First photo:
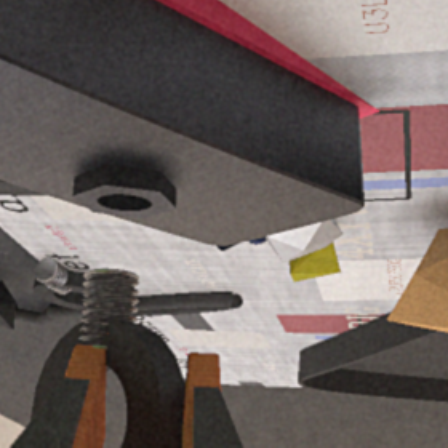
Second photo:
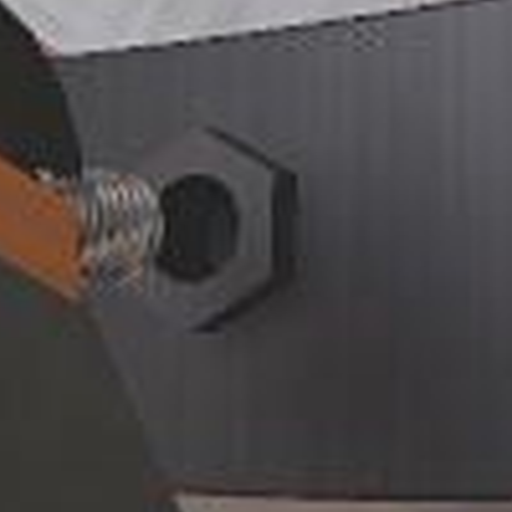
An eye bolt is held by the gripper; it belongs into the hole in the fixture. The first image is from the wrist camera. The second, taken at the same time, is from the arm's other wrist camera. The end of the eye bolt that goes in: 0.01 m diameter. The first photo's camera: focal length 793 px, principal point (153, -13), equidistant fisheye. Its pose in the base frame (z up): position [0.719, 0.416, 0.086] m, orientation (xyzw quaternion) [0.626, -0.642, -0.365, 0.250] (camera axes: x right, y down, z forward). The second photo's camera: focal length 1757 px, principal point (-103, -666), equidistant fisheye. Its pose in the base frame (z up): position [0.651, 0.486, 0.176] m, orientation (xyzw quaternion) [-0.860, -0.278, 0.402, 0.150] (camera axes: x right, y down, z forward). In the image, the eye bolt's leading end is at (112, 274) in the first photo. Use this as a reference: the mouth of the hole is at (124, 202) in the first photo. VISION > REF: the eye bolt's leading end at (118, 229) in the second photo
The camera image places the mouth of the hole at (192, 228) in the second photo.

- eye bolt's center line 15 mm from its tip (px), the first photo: (107, 357)
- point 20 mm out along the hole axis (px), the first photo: (116, 307)
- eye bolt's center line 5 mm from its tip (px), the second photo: (81, 225)
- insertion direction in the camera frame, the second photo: [0.69, 0.45, 0.57]
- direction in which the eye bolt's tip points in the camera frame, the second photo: [0.69, 0.43, 0.58]
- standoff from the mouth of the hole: 15 mm
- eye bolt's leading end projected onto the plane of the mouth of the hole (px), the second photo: (215, 241)
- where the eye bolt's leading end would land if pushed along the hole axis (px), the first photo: (118, 198)
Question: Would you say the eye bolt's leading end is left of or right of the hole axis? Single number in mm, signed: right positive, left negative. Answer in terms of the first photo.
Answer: -1
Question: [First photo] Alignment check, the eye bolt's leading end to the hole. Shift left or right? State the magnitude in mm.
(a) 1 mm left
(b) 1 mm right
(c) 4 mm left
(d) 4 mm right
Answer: b
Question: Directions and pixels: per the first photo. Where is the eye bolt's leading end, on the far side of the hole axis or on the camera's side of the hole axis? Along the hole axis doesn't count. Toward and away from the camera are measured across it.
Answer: camera's side
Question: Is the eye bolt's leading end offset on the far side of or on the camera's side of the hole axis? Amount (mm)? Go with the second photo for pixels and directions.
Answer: 3 mm to the camera's side
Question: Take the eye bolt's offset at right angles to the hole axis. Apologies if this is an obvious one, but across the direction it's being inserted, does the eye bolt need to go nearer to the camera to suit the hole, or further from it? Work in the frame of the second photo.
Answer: further
